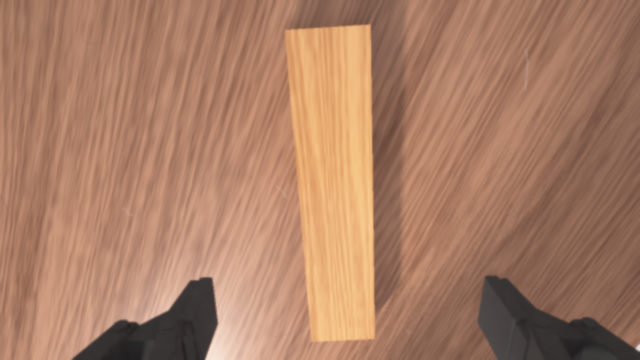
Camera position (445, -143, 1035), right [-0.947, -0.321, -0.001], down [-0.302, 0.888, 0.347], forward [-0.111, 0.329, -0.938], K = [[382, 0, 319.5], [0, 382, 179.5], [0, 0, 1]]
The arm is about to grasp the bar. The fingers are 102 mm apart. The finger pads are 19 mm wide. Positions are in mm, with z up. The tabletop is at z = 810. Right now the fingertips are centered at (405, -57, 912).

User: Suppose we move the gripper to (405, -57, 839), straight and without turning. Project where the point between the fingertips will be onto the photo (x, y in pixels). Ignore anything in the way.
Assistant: (339, 217)

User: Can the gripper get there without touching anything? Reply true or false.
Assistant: true
